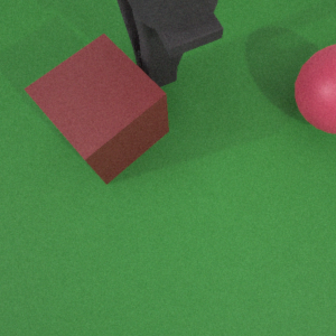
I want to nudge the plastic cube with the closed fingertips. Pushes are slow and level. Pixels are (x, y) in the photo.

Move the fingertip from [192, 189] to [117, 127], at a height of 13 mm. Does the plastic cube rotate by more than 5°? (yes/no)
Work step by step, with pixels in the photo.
In the photo, it goes mostly left.
The center of mass is at [105, 112]. Projected to the push's height, it's at [109, 120].
The push's line passes through the center of mass.
Pushing left, through the center of mass, slides it with almost no turn.
Answer: no
